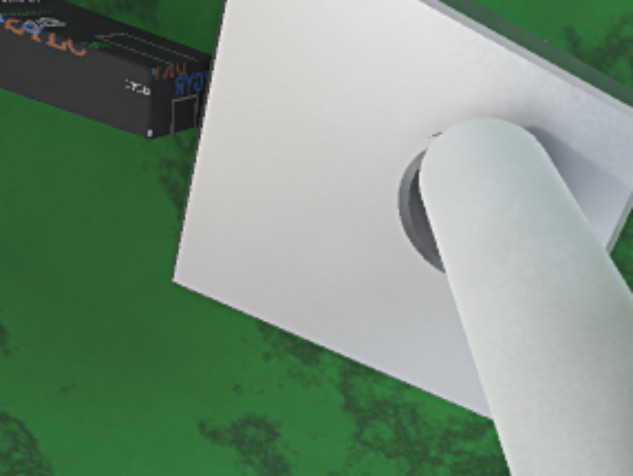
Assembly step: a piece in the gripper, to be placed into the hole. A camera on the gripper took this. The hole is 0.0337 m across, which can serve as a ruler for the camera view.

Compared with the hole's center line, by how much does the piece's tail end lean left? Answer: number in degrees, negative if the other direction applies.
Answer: -24

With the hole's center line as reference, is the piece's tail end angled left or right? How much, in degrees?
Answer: 24° right

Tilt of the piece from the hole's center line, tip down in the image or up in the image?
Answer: up

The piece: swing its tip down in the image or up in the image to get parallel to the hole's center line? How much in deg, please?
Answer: 13° down

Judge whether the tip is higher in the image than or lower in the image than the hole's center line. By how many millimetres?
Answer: 10.2 mm higher
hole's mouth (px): (470, 215)
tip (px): (488, 183)
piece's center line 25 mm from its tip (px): (510, 230)
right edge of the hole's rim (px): (534, 215)
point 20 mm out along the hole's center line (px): (447, 236)
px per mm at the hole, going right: 3.8
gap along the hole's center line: 9.1 mm
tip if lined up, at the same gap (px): (460, 224)
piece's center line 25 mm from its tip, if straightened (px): (458, 209)
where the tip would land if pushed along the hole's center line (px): (498, 175)
